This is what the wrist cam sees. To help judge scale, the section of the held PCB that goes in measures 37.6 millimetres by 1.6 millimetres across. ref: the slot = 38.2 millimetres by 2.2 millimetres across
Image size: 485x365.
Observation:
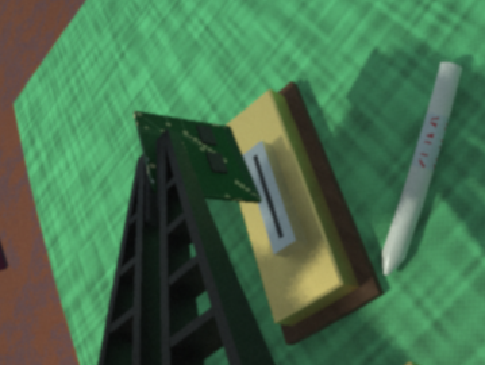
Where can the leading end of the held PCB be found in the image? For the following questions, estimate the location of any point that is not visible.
x=244, y=162
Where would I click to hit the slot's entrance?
x=267, y=194
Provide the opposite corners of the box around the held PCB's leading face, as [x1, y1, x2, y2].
[229, 126, 262, 203]
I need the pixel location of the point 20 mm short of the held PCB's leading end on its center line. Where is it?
x=193, y=156
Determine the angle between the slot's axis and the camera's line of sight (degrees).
44°
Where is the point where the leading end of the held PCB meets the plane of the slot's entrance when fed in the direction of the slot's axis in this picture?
x=278, y=177
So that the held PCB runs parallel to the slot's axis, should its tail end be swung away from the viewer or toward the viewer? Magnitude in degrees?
toward, 12°
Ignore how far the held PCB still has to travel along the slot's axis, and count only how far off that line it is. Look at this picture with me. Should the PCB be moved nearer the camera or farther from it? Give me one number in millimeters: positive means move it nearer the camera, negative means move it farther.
-1.8 mm
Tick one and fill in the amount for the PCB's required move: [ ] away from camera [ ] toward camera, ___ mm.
Away from camera, 1.8 mm
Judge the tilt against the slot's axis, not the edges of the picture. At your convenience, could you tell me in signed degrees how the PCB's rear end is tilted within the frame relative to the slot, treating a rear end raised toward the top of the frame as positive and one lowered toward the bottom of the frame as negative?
-14°
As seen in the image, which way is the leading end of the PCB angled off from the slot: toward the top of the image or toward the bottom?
top
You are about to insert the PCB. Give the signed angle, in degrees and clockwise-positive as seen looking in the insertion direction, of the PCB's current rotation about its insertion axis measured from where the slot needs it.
-8°
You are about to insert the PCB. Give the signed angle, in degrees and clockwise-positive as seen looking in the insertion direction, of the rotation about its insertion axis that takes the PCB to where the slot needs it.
+8°
